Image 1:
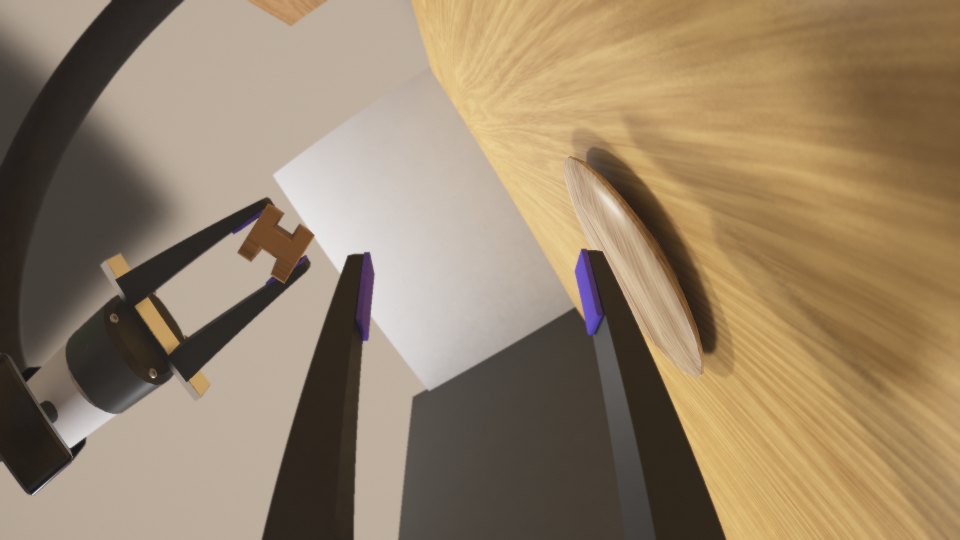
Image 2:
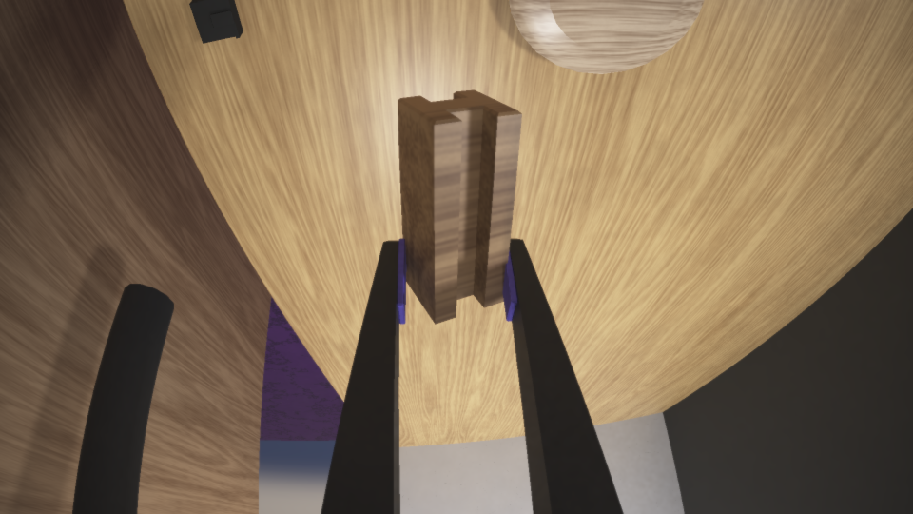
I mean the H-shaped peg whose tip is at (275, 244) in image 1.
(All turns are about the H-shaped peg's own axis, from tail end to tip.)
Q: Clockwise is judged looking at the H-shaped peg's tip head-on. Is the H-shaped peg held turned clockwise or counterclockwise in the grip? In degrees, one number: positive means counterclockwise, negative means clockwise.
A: 23.6

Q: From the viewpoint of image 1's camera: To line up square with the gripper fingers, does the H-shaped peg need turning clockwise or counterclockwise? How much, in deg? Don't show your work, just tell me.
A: Clockwise, 23.6 degrees
